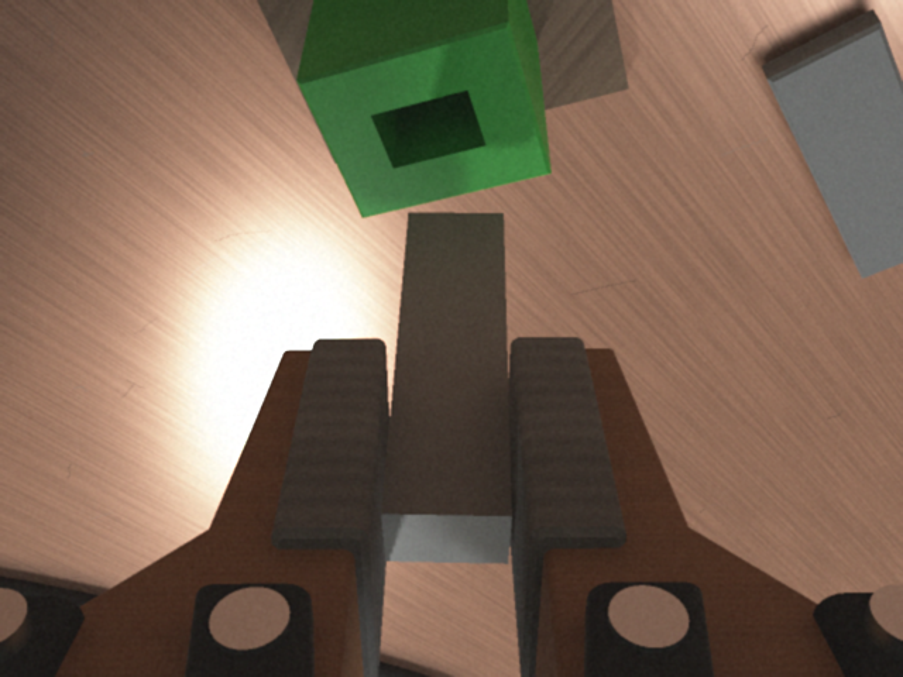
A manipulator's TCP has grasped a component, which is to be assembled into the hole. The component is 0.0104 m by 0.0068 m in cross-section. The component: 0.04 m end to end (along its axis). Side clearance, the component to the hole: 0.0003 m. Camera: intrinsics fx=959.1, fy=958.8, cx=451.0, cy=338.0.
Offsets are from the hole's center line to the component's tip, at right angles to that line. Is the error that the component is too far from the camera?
Yes
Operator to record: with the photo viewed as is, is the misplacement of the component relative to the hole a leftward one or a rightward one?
Rightward
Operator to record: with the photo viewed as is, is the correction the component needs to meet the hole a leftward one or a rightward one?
Leftward
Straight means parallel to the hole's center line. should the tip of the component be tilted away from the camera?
no
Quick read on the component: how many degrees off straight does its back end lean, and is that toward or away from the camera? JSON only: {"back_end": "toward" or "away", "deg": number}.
{"back_end": "toward", "deg": 2.0}
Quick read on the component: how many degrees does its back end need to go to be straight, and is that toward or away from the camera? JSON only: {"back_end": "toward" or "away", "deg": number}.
{"back_end": "away", "deg": 2.0}
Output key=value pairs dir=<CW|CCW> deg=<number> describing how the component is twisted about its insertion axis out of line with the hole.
dir=CW deg=16.9
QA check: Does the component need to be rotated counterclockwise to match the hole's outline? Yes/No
Yes
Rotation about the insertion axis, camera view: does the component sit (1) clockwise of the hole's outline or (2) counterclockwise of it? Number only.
1
